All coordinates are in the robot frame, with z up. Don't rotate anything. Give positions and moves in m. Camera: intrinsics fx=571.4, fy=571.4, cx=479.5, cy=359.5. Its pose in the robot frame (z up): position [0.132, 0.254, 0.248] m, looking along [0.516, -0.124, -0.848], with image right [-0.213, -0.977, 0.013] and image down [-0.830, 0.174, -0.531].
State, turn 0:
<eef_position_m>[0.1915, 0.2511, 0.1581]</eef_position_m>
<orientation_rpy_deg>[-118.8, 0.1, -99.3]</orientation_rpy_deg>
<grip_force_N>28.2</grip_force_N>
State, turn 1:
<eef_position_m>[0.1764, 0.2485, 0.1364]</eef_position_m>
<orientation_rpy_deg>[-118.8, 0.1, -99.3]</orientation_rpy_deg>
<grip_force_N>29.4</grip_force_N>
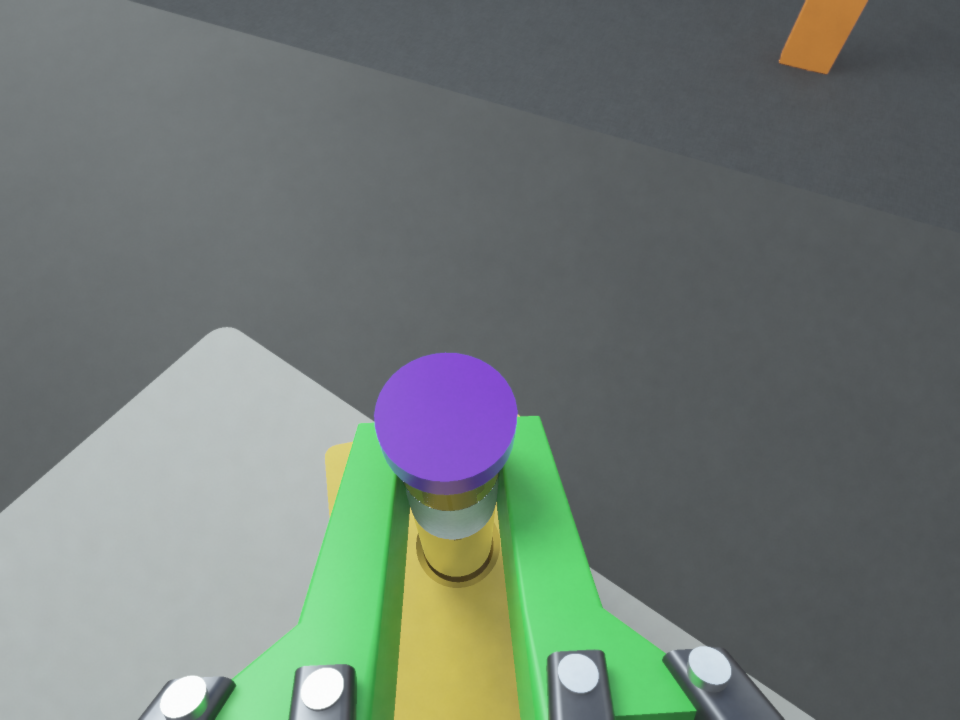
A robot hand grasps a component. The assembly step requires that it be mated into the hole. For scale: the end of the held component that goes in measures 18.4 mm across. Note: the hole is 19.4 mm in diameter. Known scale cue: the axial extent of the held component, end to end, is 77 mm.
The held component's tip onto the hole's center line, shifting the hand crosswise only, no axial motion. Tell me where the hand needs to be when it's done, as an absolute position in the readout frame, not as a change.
[0.1765, 0.2482, 0.1364]
